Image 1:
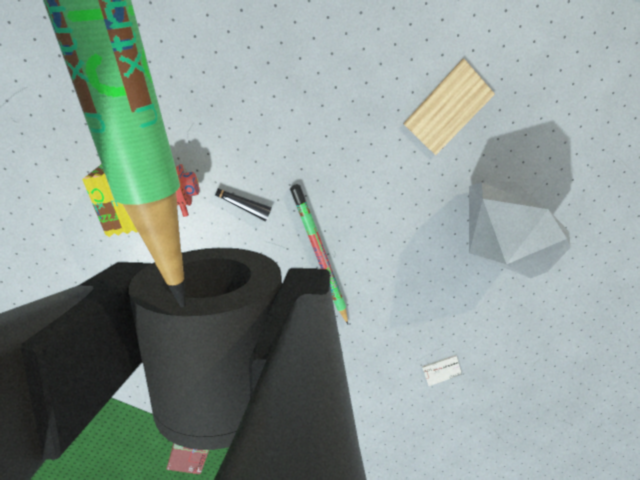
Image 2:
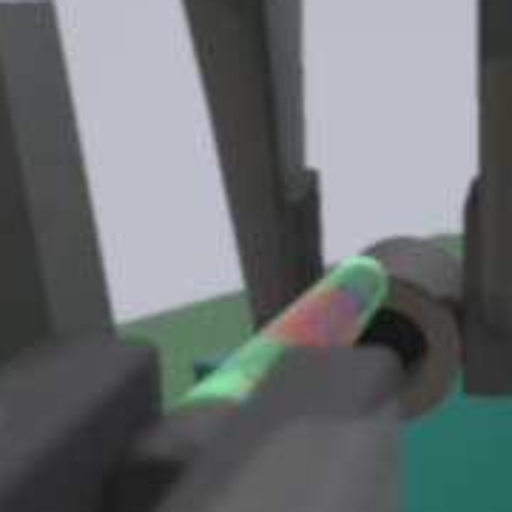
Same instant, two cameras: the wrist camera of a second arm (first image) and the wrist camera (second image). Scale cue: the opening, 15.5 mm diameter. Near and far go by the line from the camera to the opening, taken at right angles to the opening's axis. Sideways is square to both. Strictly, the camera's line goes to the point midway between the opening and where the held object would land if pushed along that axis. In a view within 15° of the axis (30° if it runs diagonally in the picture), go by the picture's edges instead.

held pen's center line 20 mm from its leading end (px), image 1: (143, 179)

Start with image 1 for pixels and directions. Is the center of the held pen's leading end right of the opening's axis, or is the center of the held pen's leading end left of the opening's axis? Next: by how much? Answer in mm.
4.4 mm left

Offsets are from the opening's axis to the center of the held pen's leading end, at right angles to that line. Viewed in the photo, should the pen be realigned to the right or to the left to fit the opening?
Right
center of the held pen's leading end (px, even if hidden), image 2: (372, 269)
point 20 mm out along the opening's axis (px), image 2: (362, 392)
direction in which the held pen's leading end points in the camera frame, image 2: [-0.03, -0.12, 0.99]

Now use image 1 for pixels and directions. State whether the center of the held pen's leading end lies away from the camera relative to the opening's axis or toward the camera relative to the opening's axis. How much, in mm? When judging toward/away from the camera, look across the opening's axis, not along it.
14.4 mm toward
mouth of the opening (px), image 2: (383, 351)

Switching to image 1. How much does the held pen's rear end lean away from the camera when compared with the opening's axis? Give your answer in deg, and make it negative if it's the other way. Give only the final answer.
-6

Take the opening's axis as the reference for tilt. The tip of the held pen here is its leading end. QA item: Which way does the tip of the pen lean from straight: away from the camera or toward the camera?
The tip leans 6° away from the camera.
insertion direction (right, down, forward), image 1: [-0.01, 0.92, 0.40]
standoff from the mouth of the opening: 3.0 mm
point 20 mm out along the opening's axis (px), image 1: (196, 167)

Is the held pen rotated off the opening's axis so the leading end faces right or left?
right

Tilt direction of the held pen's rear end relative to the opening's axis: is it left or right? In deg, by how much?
7 degrees left
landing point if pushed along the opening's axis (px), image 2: (376, 264)
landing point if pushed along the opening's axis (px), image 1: (185, 322)
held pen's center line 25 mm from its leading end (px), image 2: (355, 288)
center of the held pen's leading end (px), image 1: (183, 305)
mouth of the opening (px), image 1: (208, 276)
